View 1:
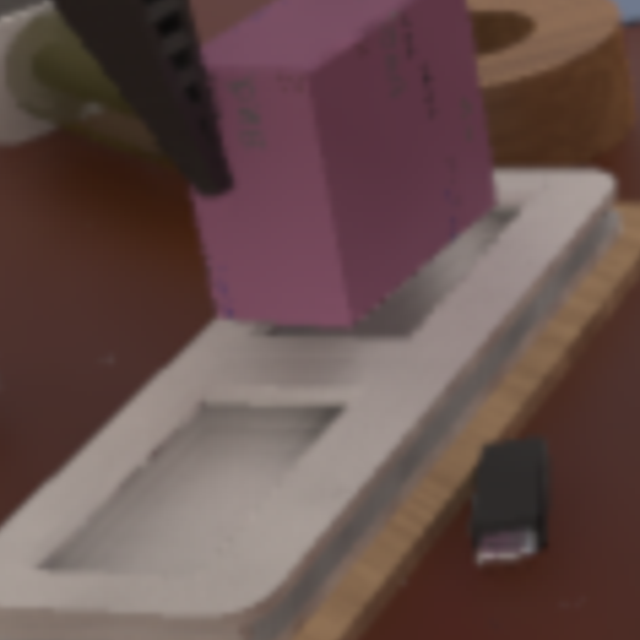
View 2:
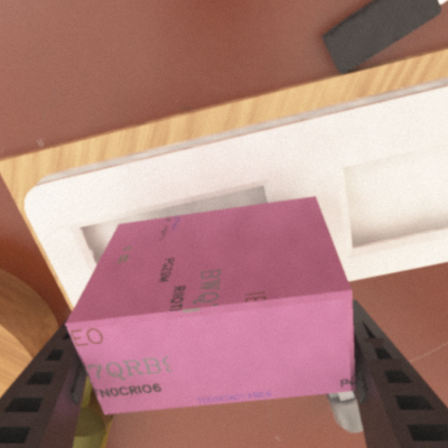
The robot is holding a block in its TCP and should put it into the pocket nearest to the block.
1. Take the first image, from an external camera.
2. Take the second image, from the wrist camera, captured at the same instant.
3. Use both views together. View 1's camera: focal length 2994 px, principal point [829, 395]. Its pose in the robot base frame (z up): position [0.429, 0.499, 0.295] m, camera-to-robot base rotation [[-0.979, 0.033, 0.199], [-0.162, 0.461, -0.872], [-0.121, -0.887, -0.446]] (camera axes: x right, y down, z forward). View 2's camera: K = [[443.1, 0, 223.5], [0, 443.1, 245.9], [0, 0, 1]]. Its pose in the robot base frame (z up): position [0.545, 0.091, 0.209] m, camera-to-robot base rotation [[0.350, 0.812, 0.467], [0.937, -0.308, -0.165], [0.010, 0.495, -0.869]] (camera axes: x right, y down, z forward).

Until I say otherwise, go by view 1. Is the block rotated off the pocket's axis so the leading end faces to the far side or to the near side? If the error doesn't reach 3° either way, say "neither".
neither
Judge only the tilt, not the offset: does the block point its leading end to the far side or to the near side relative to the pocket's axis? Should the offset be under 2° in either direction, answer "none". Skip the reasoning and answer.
none
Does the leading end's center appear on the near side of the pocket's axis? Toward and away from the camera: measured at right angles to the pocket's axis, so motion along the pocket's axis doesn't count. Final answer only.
Yes
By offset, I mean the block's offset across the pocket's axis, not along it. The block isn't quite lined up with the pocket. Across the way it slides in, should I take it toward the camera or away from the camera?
away
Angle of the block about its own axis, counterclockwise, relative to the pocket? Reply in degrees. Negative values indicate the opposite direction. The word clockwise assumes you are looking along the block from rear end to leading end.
-4
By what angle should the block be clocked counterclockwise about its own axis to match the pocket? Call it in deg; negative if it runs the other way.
4
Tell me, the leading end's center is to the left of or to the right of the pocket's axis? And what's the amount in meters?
0.0058 m left
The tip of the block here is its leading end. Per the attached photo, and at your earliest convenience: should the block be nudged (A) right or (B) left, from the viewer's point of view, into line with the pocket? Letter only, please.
A
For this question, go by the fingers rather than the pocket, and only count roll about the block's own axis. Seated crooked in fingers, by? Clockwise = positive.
-10°
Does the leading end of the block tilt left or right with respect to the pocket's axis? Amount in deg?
2° left
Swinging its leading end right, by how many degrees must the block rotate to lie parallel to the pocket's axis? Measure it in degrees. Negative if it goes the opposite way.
2
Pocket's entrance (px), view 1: [398, 261]
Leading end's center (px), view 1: [363, 263]
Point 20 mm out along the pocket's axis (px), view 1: [376, 152]
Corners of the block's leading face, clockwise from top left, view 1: [226, 320], [375, 204], [491, 210], [349, 328]
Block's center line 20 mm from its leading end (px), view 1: [343, 149]
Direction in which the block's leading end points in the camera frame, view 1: [0.10, 0.90, 0.42]
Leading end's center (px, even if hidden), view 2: [222, 248]
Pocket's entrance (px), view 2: [182, 248]
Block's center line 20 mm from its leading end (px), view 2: [220, 291]
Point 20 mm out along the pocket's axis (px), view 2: [176, 288]
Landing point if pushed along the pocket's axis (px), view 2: [222, 239]
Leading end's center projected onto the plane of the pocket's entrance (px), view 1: [369, 292]
